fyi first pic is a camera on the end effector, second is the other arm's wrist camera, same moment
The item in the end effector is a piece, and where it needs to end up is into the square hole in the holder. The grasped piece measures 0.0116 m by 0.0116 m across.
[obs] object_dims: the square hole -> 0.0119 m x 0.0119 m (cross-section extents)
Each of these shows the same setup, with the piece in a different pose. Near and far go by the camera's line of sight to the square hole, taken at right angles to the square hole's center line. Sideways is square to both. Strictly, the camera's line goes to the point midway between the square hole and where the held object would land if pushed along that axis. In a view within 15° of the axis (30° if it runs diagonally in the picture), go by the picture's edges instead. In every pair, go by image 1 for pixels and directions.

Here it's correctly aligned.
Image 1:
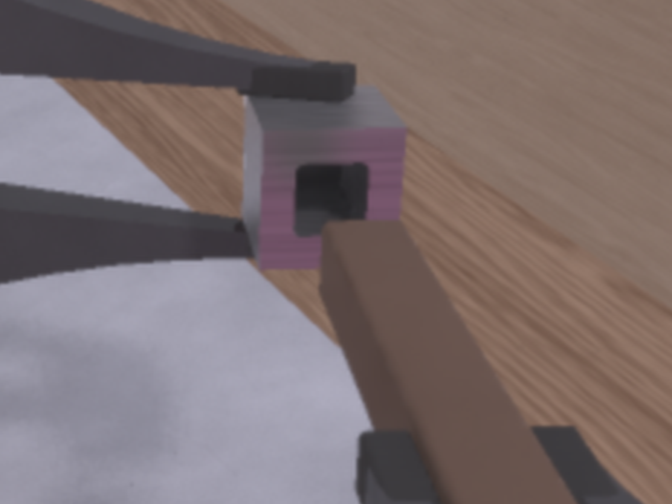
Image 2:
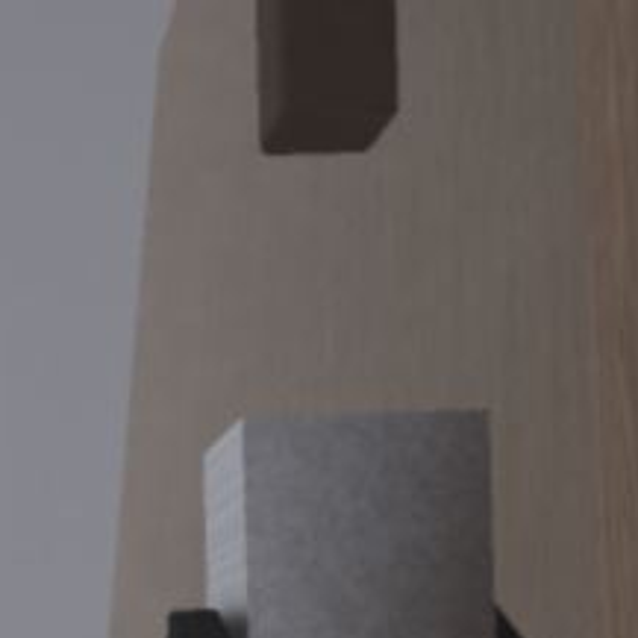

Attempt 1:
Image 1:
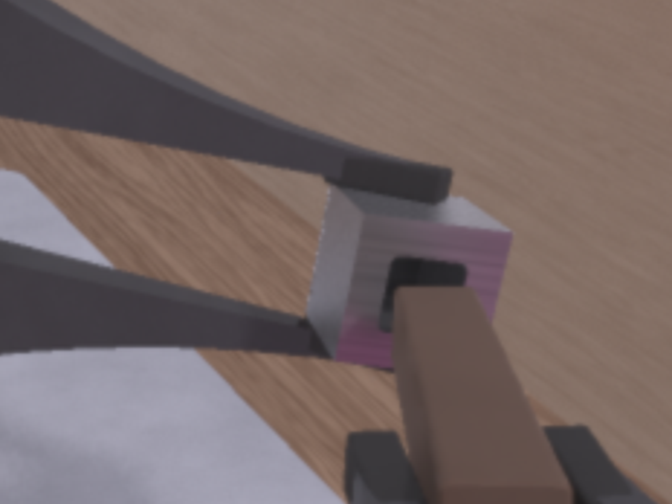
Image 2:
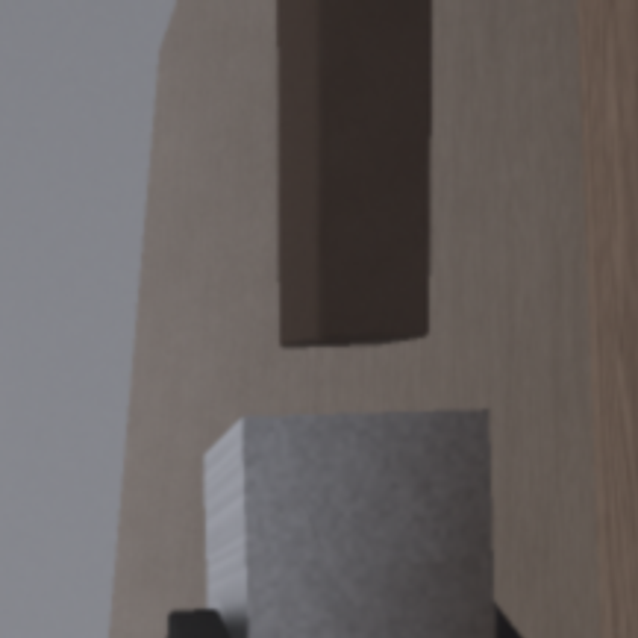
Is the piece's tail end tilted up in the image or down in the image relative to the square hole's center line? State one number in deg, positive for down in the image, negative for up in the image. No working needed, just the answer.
-2
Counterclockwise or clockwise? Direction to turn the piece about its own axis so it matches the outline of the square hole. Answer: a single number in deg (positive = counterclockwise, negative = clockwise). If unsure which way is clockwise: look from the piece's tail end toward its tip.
-9
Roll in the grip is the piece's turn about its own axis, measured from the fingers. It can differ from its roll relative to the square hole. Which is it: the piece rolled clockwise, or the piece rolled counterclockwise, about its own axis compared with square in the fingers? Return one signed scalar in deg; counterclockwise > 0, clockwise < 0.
0
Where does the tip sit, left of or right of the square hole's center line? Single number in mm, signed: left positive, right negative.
0.3
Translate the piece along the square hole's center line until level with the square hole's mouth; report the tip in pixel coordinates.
x=419, y=310

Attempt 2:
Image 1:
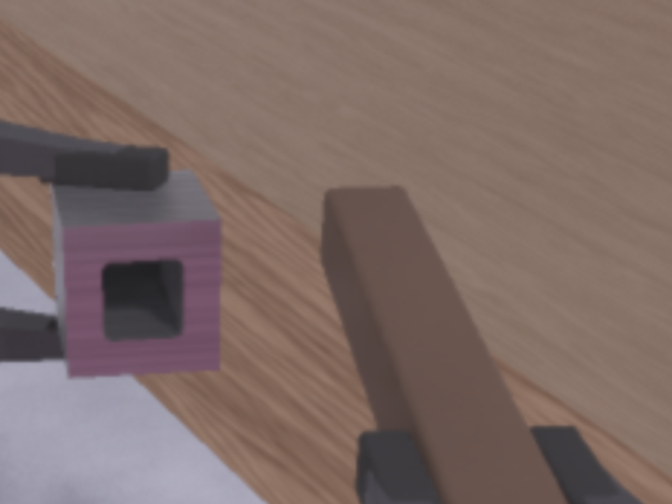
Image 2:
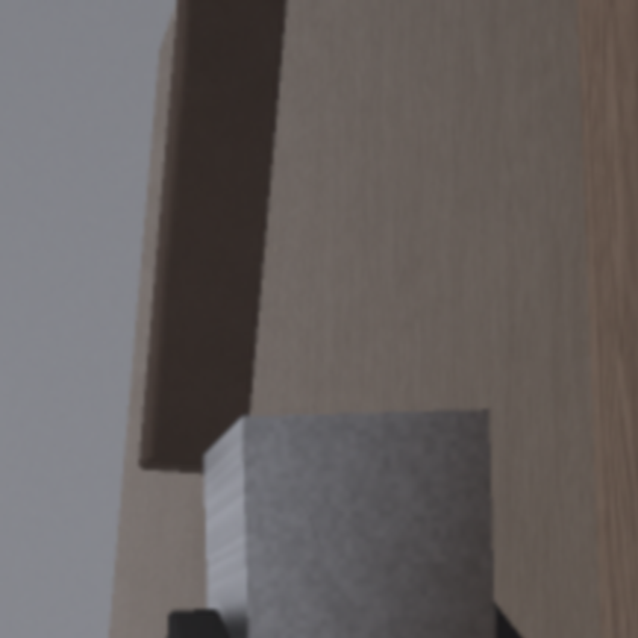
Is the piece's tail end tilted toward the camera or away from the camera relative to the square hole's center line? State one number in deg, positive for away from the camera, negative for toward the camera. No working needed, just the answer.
3
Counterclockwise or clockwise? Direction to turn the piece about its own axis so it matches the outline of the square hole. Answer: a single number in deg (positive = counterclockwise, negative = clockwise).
0
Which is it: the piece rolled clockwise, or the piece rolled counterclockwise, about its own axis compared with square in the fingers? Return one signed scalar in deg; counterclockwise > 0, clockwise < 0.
0
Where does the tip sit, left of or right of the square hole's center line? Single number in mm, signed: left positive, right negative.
-32.0
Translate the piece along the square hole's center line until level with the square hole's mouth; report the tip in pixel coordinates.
x=359, y=222

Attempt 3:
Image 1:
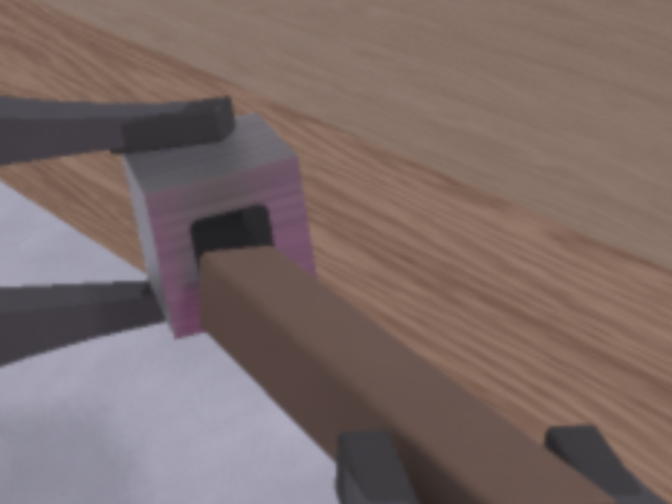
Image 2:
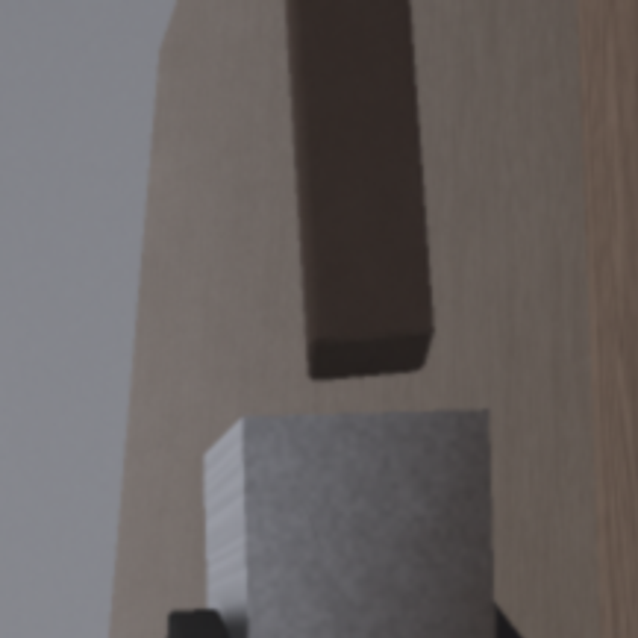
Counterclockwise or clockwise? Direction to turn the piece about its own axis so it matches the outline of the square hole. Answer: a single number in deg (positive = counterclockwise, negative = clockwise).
11
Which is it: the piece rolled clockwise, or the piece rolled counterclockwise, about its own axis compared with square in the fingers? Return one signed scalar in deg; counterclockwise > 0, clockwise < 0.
0
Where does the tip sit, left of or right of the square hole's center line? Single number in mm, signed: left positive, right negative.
2.4
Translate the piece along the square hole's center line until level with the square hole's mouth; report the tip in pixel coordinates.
x=228, y=272

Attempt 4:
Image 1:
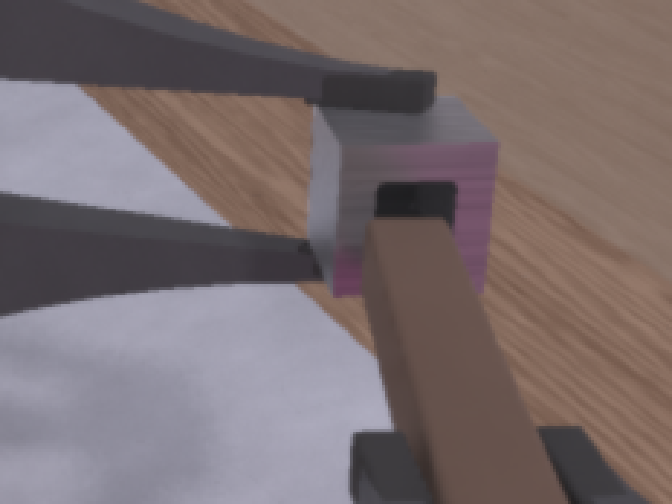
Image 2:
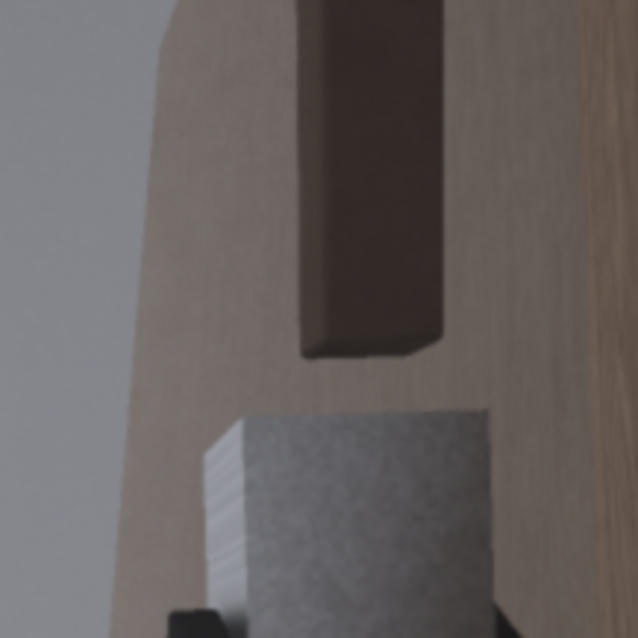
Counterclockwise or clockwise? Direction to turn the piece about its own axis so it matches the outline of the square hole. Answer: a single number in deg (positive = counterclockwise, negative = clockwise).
0
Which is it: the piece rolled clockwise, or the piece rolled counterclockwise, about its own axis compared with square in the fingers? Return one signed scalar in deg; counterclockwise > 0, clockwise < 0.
0
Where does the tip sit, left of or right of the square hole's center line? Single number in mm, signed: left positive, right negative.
3.9
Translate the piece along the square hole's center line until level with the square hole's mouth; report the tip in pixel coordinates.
x=394, y=241

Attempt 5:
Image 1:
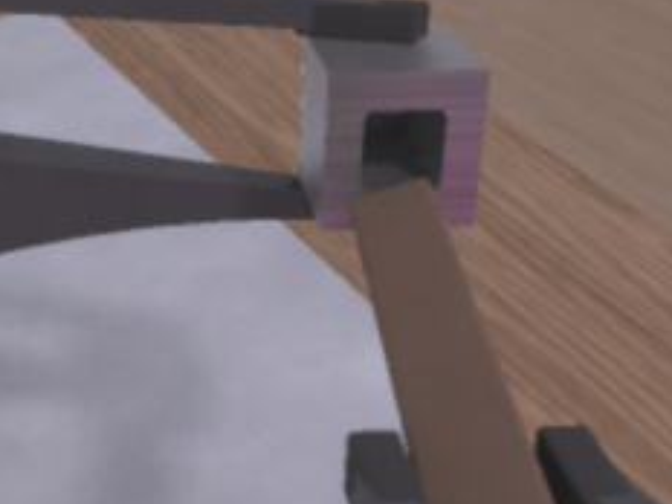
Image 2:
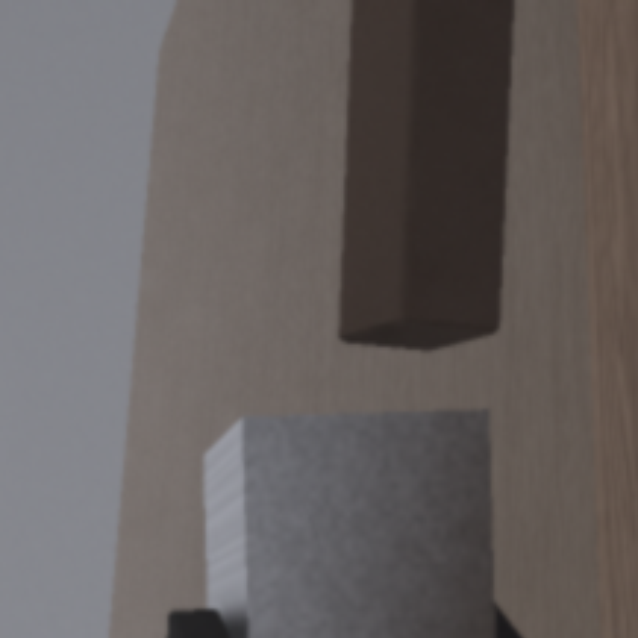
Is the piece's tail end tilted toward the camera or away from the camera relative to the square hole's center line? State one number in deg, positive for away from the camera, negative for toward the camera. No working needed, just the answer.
1
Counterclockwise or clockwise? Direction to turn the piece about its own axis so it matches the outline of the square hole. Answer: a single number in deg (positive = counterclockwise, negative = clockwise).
-20
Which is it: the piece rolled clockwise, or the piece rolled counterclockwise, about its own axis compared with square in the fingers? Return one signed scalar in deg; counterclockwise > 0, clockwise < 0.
20
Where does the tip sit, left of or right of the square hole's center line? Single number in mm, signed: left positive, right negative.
5.6
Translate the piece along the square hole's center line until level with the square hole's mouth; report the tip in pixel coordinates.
x=387, y=206
